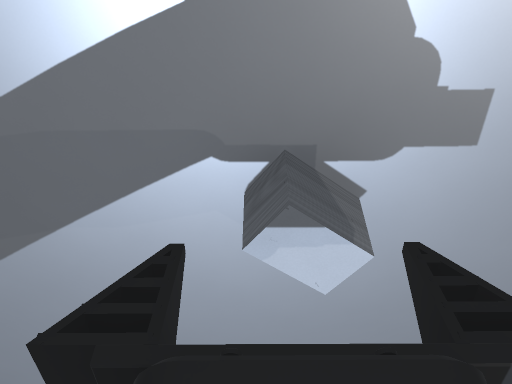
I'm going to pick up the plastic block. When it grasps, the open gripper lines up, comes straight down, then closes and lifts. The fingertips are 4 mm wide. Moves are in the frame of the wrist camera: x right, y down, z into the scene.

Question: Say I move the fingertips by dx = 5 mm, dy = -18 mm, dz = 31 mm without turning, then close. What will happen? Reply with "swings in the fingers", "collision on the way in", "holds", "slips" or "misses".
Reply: slips

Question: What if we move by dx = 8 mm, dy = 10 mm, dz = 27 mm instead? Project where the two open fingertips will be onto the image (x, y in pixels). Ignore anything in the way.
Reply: (217, 267) and (402, 265)

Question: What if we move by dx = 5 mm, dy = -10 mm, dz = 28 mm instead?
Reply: (208, 211) and (393, 210)

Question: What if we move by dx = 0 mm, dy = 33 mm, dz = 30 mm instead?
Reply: (196, 326) and (378, 325)

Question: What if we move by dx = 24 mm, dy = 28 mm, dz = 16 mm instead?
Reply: (261, 322) and (458, 321)

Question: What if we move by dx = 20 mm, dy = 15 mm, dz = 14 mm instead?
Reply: (247, 287) and (448, 286)

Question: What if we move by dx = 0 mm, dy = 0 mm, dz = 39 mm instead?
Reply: (198, 236) and (372, 235)

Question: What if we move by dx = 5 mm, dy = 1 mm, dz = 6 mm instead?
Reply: (202, 250) and (412, 249)
